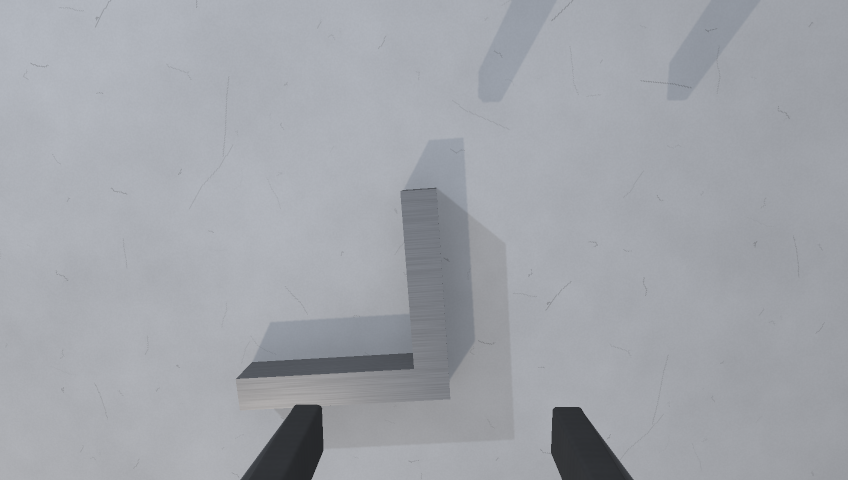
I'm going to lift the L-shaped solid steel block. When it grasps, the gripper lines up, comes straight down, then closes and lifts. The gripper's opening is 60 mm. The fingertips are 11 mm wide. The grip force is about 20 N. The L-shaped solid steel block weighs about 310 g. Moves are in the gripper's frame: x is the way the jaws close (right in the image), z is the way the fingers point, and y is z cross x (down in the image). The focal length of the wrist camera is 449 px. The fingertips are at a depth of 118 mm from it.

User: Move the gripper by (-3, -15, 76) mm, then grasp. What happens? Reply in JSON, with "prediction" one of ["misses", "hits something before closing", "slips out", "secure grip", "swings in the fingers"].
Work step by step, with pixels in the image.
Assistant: Open fingertips: (359, 296) and (499, 296)
Their height above the table: 7 mm
Way in: clear.
The fingers overlap it by 10 mm from their tips.
Width at the pads: 14 mm
Once gripped, the pads press on it head-on.
Weight: about 310 g
Center of mass: (381, 334), 26 mm horizontally from the middle of where it's gripped
The pads can hold that.
Answer: {"prediction": "secure grip"}

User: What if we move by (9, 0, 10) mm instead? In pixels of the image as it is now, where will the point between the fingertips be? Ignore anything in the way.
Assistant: (467, 411)

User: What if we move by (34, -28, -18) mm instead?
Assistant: (593, 356)
